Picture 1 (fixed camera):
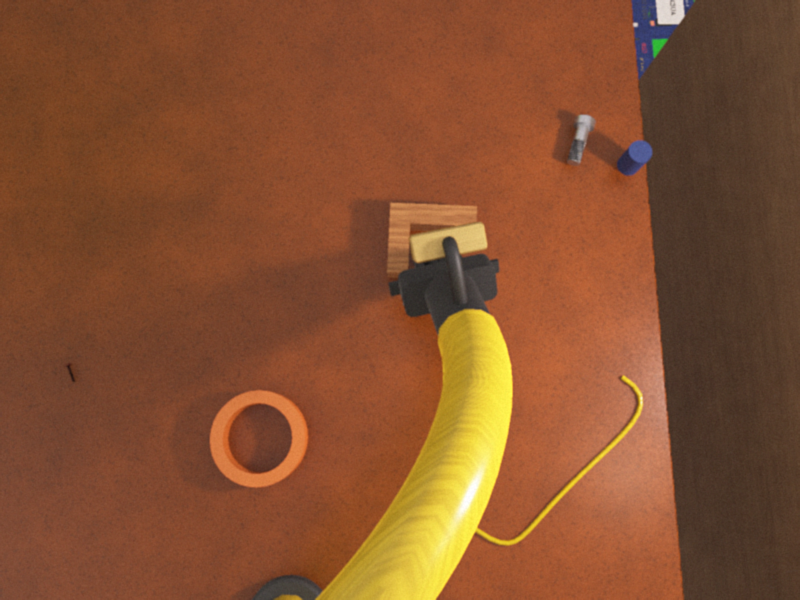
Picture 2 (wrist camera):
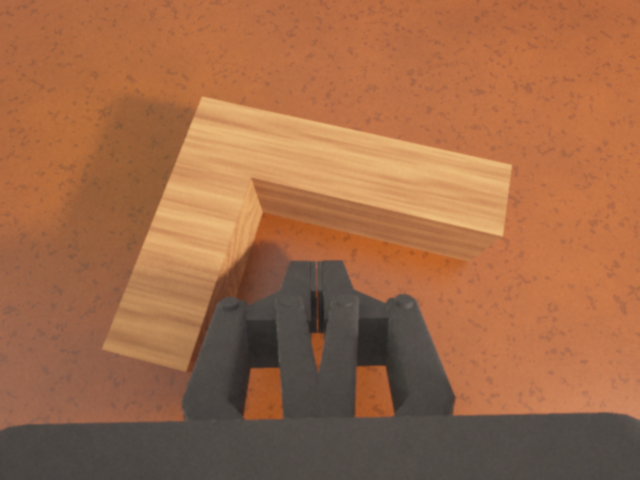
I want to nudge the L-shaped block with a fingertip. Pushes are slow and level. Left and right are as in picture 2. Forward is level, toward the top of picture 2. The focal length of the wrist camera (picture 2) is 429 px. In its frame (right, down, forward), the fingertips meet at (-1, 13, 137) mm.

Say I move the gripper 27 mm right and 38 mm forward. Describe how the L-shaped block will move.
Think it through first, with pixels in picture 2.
The push goes from (316, 281) to (395, 173).
In picture 2, it goes mostly up.
The center of mass is at (290, 213).
The push's line passes right of the center of mass.
Pushing up, right of the center of mass, turns it counterclockwise.
Answer: It slides, and turns counterclockwise by about 25° (seen from above).

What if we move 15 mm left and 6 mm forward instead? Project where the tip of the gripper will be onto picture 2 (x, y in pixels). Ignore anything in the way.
(270, 262)

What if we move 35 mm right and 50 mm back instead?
(438, 455)

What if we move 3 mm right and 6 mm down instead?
(326, 285)

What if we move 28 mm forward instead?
(316, 201)
